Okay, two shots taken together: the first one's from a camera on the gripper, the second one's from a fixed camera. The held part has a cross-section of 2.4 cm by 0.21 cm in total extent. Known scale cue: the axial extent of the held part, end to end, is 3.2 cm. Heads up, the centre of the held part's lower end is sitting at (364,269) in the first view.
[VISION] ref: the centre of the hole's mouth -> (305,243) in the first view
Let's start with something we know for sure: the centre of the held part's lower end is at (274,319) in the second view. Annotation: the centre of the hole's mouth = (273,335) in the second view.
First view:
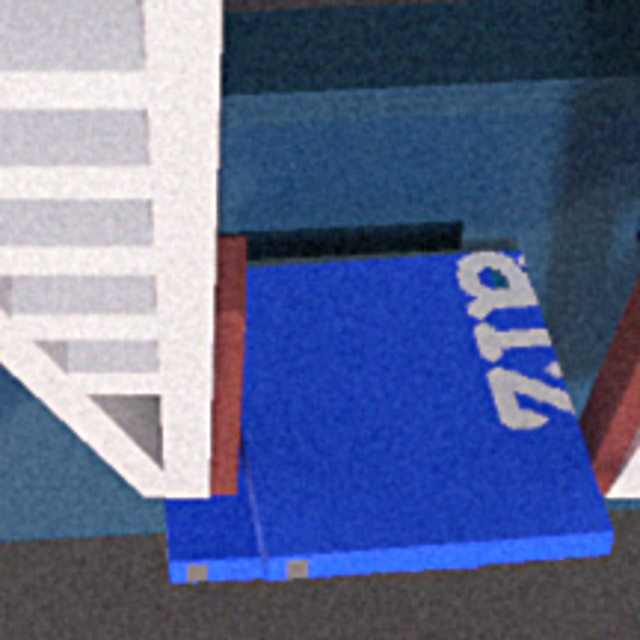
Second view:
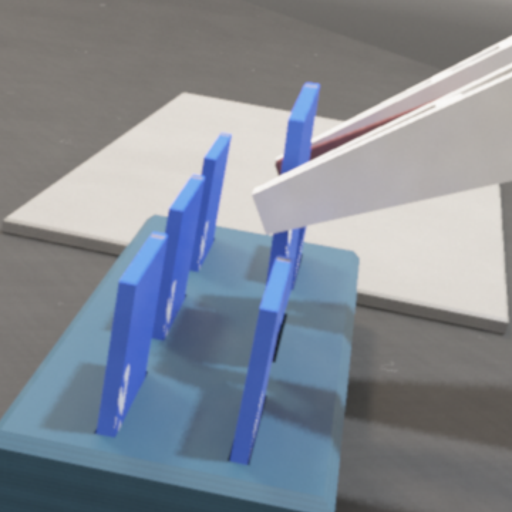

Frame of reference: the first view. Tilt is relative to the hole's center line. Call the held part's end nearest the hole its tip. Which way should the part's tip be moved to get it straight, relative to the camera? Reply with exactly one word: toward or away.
away
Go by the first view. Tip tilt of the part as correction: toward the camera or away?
As correction, the tip should be tilted 3.8° away from the camera.
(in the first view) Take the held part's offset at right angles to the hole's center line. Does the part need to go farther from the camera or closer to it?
Closer to the camera, by 0.8 mm.
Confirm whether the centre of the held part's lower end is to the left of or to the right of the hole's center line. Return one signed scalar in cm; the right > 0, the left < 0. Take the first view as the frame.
0.41
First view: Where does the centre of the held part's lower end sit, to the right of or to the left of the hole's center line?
Right
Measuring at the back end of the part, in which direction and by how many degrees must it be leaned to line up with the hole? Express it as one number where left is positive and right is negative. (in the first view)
+2.8°
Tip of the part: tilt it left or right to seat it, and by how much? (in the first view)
Right by 2.8°
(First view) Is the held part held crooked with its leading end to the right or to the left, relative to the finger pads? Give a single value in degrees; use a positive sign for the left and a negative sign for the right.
6.7
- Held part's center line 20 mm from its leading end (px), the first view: (409,442)
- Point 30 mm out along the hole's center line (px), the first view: (343,487)
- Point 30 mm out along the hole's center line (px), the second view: (313,136)
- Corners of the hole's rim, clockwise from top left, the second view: (271,310), (287,313), (275,362), (257,359)
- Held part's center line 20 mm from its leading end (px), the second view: (293,186)
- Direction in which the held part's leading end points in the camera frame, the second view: [-0.06, 0.88, 0.47]
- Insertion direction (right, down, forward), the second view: [-0.13, 0.89, 0.43]
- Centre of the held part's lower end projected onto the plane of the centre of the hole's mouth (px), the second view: (270,343)
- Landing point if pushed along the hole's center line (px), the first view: (359,242)
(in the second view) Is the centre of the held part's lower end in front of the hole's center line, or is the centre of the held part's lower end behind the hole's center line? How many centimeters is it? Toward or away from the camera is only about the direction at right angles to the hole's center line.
0.42 cm in front
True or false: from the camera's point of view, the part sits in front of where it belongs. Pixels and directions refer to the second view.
True
